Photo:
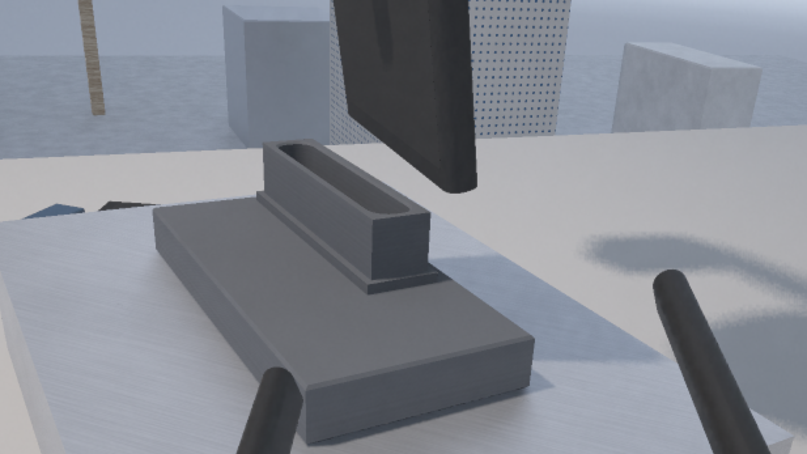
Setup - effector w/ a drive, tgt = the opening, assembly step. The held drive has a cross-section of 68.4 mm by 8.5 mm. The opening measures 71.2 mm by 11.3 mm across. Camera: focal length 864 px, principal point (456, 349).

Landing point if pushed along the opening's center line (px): (404, 197)
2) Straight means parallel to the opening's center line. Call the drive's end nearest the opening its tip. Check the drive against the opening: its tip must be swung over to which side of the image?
Left
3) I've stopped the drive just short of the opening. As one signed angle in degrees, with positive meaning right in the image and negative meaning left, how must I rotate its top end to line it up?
8°
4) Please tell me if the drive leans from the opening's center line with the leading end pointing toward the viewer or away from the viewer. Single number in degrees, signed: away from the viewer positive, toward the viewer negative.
6
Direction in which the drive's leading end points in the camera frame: [0.06, 0.82, 0.57]
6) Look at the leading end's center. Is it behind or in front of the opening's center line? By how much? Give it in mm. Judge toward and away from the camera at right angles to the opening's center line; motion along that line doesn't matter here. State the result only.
In front, 19.3 mm
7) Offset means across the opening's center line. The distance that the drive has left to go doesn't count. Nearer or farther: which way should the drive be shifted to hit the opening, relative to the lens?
Farther
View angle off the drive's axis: 69°
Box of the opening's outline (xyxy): [280, 142, 408, 213]
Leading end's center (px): (406, 145)
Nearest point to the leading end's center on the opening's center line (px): (338, 124)
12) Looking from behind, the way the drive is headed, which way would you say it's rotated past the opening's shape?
Clockwise.
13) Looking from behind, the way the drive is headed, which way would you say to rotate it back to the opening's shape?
Counterclockwise.
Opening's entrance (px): (338, 173)
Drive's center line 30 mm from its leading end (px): (394, 25)
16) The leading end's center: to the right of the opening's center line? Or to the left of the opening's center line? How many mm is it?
Right, 18.1 mm
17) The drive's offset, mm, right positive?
18.1 mm
